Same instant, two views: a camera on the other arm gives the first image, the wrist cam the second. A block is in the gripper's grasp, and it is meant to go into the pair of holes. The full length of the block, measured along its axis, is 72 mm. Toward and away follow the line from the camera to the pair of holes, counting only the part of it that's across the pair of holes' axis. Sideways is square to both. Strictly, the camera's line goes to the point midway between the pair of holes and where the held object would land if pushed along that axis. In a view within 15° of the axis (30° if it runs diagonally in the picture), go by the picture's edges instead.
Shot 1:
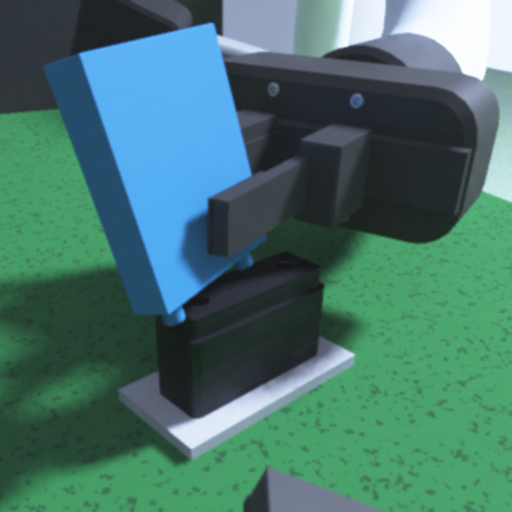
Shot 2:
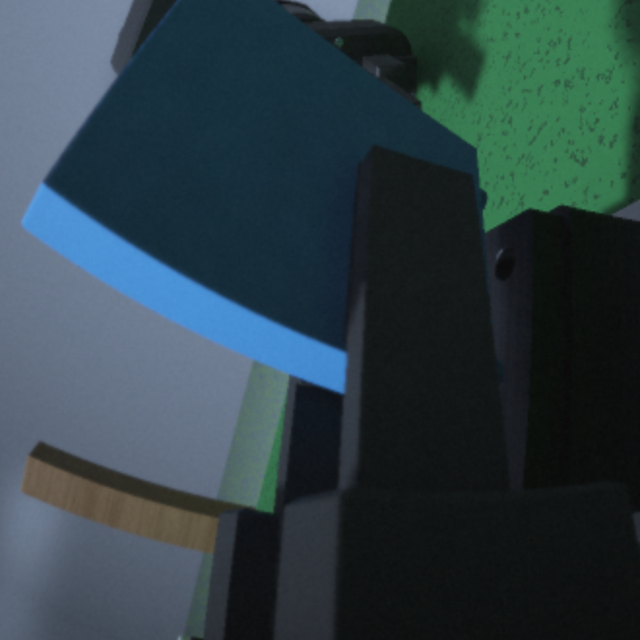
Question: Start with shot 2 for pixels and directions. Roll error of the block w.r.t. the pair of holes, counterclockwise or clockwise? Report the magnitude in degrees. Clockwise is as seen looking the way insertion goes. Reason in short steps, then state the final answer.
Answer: Across its tip, its midline runs from [477, 193] to [492, 391]
Matched to the pair of holes, that would run from [500, 181] to [463, 396]
So it's rolled about 16° counterclockwise
Answer: 16° counterclockwise

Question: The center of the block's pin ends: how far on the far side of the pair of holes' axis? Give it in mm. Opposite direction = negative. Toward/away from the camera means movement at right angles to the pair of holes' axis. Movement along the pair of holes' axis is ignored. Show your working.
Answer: Shot 2: tip at [484, 281], pair of holes at [499, 363]
Shot 1: tip at [212, 292], pair of holes at [244, 281]
Let g be the gap along the axis, d the offset away from shot 2's camera, and s the offset downward in shot 2
s ≈ -15.1 mm
In shot 2 it looks 4.7 mm out along the axis: 0.84 g + 0.54 d + 0.05 s = 4.7
In shot 1 it looks -3.4 mm out along the axis: 0.89 g - 0.39 d + 0.23 s = -3.4
Solving: g = 2.7 mm, d = 5.9 mm
Answer: 5.9

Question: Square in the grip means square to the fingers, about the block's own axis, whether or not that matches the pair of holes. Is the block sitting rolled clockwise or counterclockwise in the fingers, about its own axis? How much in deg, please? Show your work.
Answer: Across its tip, its midline runs from [477, 193] to [492, 391]
Square in the fingers, that would run from [477, 193] to [491, 391]
So it's rolled about 0°
Answer: 0°

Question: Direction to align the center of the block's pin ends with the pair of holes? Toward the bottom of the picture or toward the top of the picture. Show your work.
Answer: Tip at [484, 281], pair of holes at [499, 363]
Gap along the axis ≈ 2.7 mm
Pushed straight in, it lands at [496, 283]
Its miss has a component of 79.2 px toward the top of the picture
Scale that way ≈ 5.24 px/mm
Offset = 79.2 / 5.24 = 15.1 mm
Answer: Down

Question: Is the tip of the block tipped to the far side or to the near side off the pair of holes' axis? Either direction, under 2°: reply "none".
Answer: Far side

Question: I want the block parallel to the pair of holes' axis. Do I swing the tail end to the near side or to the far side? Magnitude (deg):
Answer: 13° to the far side
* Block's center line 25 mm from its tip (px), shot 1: [188, 215]
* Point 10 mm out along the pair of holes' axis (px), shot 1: [245, 254]
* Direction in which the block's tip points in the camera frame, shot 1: [0.25, 0.87, 0.44]
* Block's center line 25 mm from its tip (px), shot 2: [381, 229]
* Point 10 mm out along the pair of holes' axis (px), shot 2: [448, 358]
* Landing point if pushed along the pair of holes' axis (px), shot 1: [212, 299]

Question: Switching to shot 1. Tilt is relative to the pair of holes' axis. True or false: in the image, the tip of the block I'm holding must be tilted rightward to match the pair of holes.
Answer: False

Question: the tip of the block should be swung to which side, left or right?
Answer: left
